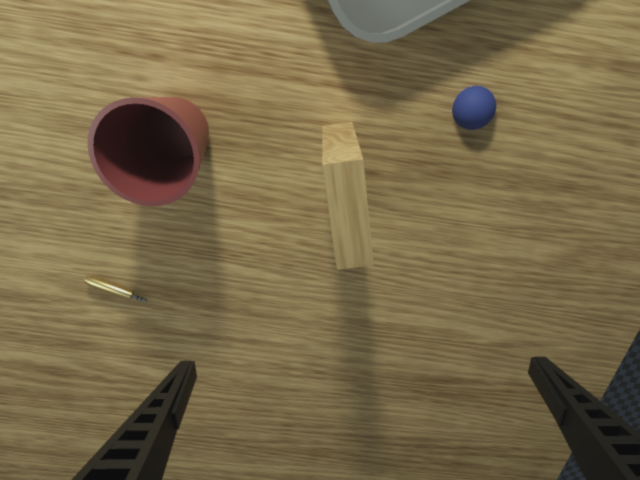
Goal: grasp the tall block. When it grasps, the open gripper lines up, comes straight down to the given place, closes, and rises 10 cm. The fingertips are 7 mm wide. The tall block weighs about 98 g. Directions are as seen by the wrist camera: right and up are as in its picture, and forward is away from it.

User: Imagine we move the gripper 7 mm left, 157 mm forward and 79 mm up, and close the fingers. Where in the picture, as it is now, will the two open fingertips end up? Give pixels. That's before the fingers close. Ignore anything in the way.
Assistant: (248, 184) and (410, 182)

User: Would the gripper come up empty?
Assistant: No.

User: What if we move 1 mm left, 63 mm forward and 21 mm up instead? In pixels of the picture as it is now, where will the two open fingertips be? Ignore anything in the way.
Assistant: (230, 285) and (464, 282)

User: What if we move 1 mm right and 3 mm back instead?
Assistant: (197, 372) and (537, 368)
